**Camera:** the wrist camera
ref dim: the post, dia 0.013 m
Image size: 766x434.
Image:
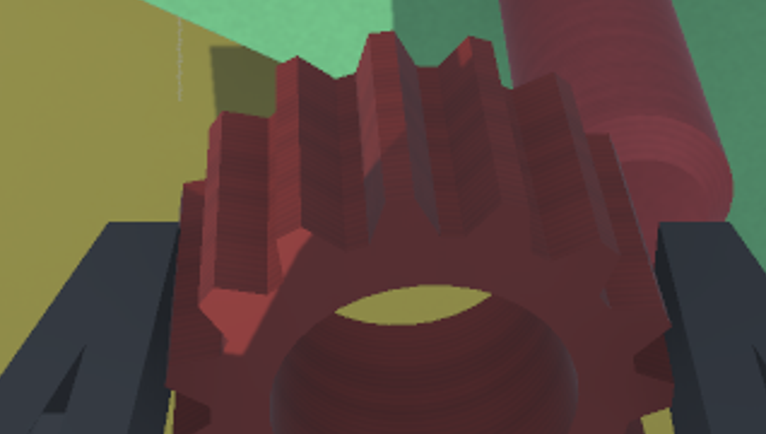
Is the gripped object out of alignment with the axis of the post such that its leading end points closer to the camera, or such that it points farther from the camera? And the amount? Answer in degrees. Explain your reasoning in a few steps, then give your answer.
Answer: Leading end at [404, 222]
10 mm back along its center line: [416, 328]
If it were straight, that would be at [408, 327]
The difference has a component of 1.9 px farther from the camera
At about 13.45 px/mm, that's 1.9 / 13.45 = 0.1 mm
Its rear end leans asin(0.1 / 10) = 1° that way, so its leading end points closer to the camera
Answer: 1° closer
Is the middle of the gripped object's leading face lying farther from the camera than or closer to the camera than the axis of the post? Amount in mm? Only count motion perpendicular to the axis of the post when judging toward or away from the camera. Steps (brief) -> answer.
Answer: Leading end at [404, 222], post at [637, 218]
Gap along the axis ≈ 0.7 mm
Pushed straight on, it lands at [403, 216]
Its miss has a component of 36.1 px closer to the camera
Scale that way ≈ 12.71 px/mm
Offset = 36.1 / 12.71 = 2.8 mm
Answer: 2.8 mm closer
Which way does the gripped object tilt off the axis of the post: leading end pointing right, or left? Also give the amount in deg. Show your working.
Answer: Leading end at [404, 222]
10 mm back along its center line: [416, 328]
If it were straight, that would be at [408, 327]
The difference has a component of 6.7 px right
At about 17.44 px/mm, that's 6.7 / 17.44 = 0.4 mm
Its rear end leans asin(0.4 / 10) = 2° that way, so its leading end points left
Answer: 2° left
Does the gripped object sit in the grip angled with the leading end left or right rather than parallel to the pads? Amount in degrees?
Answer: 4° left
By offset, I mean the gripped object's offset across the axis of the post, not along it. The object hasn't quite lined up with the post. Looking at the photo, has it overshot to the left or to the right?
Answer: It has overshot to the left.
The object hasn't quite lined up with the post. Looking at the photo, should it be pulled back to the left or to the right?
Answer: It should be pulled back to the right.
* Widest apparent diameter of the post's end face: 142 px
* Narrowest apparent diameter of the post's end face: 111 px
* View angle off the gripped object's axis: 37°
